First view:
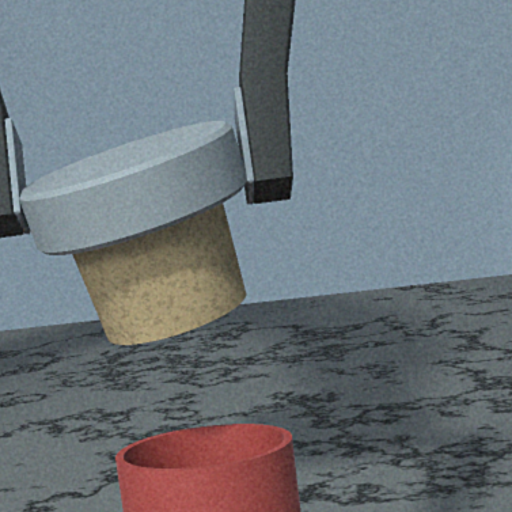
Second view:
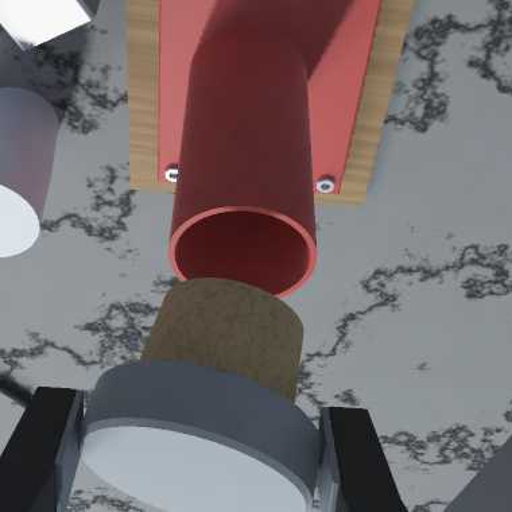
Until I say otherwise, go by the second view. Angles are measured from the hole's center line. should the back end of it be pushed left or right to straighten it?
right

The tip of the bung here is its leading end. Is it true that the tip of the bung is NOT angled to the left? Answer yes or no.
yes

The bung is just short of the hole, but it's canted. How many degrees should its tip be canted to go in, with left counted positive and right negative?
+11°

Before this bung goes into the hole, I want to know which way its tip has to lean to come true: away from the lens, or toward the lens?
Away from the lens

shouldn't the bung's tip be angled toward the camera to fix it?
no

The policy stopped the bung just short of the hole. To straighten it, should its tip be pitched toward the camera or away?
Its tip should be pitched away from the camera.

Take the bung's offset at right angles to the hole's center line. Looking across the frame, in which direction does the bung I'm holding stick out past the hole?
To the left.

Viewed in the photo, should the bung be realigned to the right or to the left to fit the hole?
Right

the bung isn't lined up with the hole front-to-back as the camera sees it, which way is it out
forward, toward the camera
